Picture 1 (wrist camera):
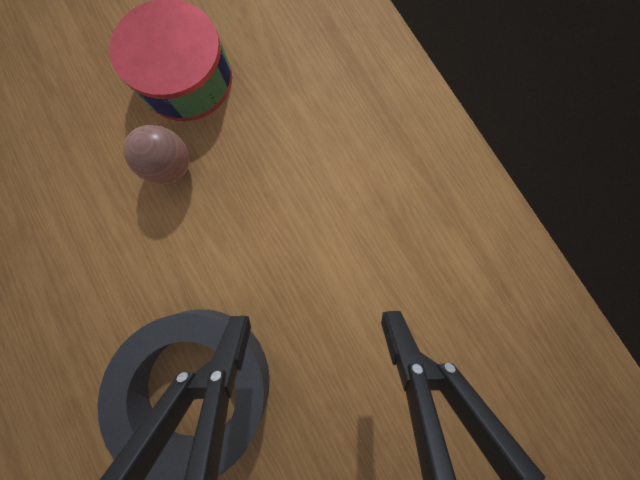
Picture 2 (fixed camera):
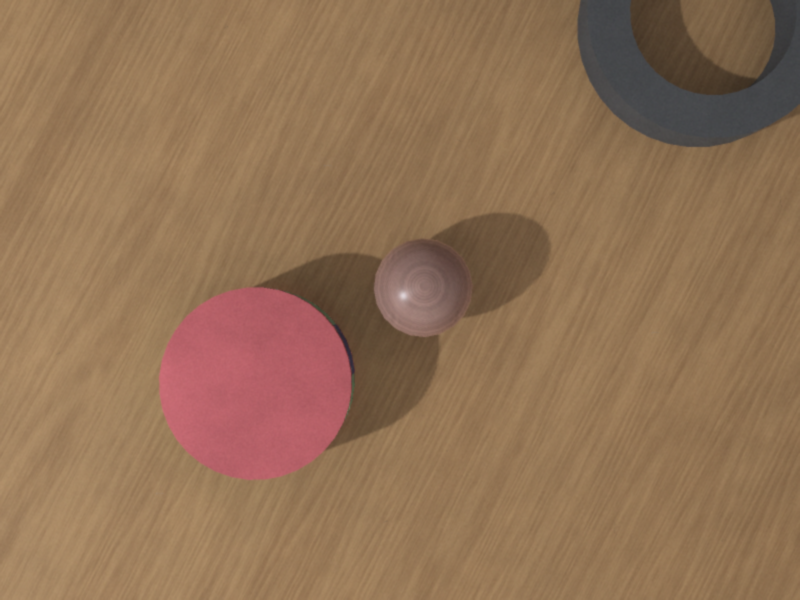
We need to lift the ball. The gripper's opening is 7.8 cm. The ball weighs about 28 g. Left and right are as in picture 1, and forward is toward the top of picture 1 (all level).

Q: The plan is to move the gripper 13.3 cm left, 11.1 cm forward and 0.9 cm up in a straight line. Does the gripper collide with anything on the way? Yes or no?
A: No
